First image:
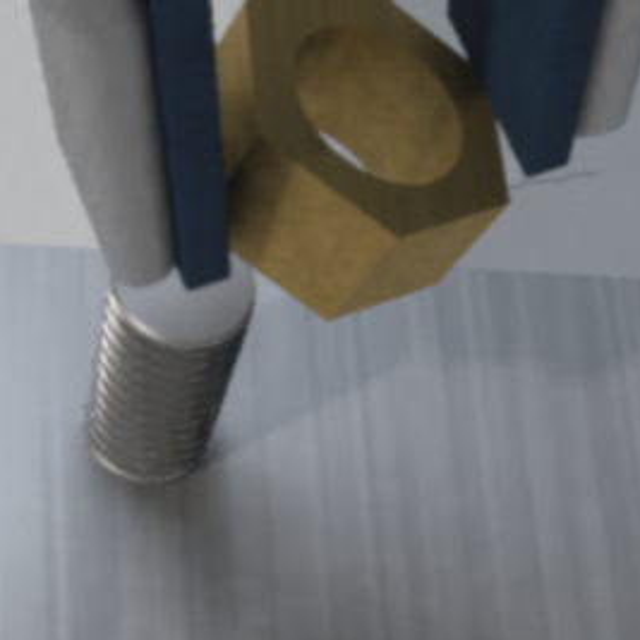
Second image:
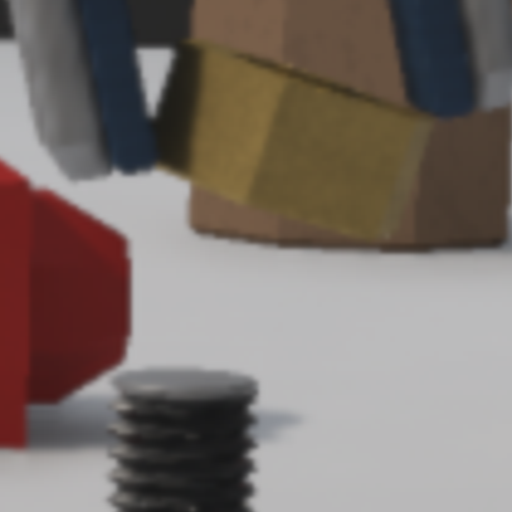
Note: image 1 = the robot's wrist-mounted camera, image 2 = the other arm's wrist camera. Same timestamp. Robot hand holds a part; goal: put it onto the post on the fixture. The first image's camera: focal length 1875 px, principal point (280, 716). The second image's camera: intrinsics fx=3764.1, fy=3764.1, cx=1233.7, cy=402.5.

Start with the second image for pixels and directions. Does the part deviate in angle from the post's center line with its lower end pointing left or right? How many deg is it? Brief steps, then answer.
Lower end at (268, 200)
10 mm back along its center line: (328, 21)
If it were straight, that would be at (274, 11)
The difference has a component of 54.5 px right
At about 19.52 px/mm, that's 54.5 / 19.52 = 2.8 mm
Its tail end leans asin(2.8 / 10) = 16° that way, so its lower end points left
So: left, 16 degrees
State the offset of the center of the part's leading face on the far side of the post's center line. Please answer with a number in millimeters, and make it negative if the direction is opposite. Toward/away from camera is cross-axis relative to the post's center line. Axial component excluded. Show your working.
The second image: lower end at (268, 200), post at (184, 377)
The first image: lower end at (309, 196), post at (184, 280)
Let g be the gap along the axis, d the offset away from the second image's camera, and s the offset to the right in the second image
s ≈ 4.1 mm
In the second image it looks 9.5 mm out along the axis: 0.99 g + 0.14 d = 9.5
In the first image it looks 5.4 mm out along the axis: 0.57 g + 0.74 d + 0.36 s = 5.4
Solving: g = 9.9 mm, d = -2.3 mm
So: -2.3
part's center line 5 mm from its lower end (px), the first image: (360, 129)
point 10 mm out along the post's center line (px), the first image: (215, 161)
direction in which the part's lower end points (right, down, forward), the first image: [-0.45, 0.39, 0.80]
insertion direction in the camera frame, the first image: [-0.19, 0.35, 0.92]
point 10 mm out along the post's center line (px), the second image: (189, 192)
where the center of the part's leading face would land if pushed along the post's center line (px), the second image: (263, 386)
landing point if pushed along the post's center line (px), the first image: (269, 311)
